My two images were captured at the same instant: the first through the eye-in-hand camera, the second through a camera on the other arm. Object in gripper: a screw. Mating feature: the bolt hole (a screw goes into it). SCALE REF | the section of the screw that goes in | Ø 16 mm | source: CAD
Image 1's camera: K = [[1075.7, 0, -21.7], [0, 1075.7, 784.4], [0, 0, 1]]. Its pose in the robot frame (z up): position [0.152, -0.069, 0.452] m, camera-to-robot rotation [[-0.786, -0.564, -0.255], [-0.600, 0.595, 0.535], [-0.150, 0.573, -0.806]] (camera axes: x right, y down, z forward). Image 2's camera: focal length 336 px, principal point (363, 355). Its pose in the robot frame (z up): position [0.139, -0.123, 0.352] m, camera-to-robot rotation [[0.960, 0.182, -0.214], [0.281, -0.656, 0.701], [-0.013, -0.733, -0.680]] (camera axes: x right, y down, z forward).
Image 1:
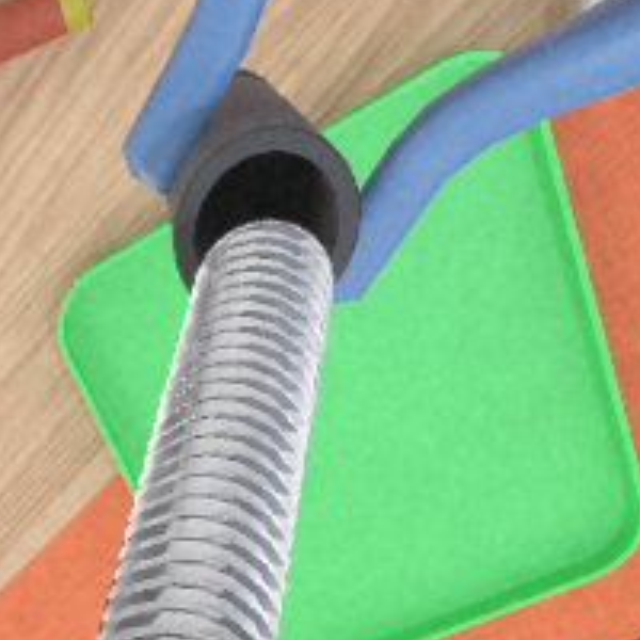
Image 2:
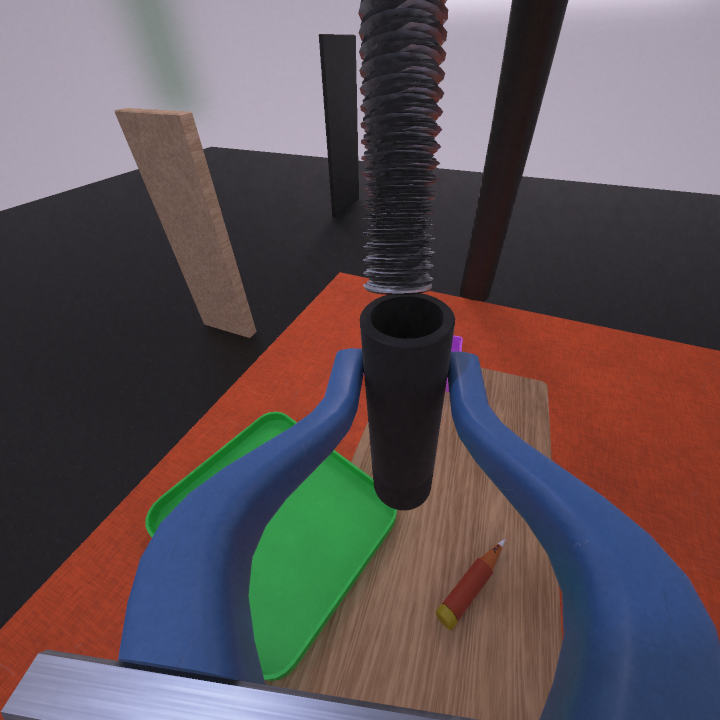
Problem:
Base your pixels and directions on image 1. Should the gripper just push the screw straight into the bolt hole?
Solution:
No. Tilt the screw's rear end 9° right and 18° up in the image, pivoting on its leading end. Shift the screw 0.005 m up in the image. Then slide it straight in.
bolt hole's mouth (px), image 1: (265, 232)
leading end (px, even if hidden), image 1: (264, 282)
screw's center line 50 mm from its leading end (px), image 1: (198, 580)
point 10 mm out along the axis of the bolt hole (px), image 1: (274, 250)
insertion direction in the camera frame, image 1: [0.11, -0.61, 0.79]
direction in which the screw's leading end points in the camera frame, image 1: [0.26, -0.80, 0.53]
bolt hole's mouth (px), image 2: (406, 315)
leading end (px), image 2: (397, 289)
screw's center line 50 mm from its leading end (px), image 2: (403, 3)
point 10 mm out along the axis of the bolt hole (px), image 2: (407, 276)
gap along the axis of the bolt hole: 0.005 m
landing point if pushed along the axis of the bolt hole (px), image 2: (397, 306)
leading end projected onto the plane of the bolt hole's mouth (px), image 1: (261, 273)
